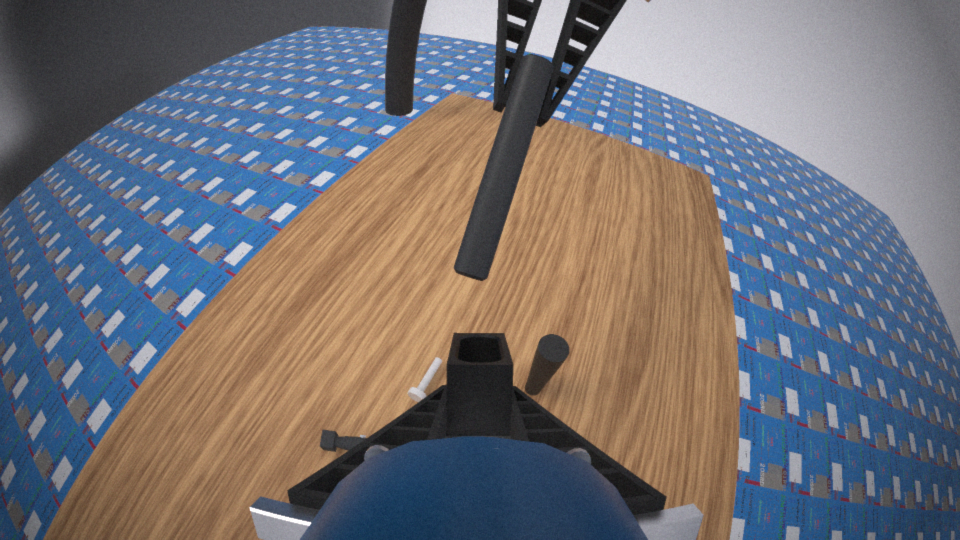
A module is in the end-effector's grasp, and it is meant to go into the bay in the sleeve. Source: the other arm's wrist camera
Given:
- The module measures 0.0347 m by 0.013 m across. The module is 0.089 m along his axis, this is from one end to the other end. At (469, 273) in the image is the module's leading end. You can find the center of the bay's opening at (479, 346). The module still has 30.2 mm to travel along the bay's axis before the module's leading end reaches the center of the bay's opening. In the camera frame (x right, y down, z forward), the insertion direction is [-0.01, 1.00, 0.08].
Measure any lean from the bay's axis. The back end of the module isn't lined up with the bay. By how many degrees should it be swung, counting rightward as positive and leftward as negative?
-17°
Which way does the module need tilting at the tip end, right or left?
Right
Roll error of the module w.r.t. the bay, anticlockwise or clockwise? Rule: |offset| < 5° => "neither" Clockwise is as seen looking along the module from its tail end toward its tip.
neither
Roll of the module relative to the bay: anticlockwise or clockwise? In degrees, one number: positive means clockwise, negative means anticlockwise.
-1
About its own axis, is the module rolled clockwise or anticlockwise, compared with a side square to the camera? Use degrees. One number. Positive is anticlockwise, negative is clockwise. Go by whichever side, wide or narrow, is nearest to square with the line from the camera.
2
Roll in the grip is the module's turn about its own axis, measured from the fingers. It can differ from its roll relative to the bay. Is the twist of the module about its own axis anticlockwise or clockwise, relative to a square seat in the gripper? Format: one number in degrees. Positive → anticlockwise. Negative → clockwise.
-6
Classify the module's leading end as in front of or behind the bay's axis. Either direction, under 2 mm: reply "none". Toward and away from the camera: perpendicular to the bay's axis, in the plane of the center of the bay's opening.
none
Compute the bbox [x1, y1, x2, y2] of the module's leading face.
[455, 267, 482, 280]
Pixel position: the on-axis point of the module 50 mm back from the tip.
(507, 154)
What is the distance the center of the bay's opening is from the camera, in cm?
15.7 cm
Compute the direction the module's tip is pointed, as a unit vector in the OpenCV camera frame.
[-0.30, 0.95, 0.07]
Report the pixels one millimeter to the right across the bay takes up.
2.4
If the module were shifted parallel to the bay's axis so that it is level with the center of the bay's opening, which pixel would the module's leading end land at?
(468, 346)
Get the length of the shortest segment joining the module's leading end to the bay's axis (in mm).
4.5 mm
